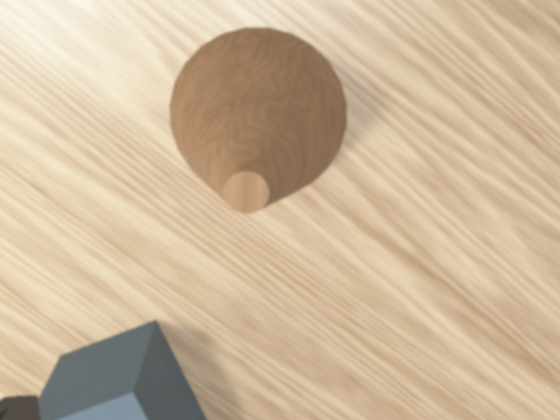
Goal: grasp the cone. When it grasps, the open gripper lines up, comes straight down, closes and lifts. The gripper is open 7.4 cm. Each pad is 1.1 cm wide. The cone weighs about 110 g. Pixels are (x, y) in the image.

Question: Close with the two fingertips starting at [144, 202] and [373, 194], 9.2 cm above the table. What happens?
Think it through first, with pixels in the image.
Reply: Way in: clear.
The fingers overlap it by 0.8 cm from their tips.
Width at the pads: 1.8 cm
Once gripped, the pads press on it about 15° from head-on.
Weight: about 110 g
Center of mass: [255, 134], 0.4 cm horizontally from the middle of where it's gripped
The pads can hold that.
Answer: It's held firmly, and lifts cleanly.
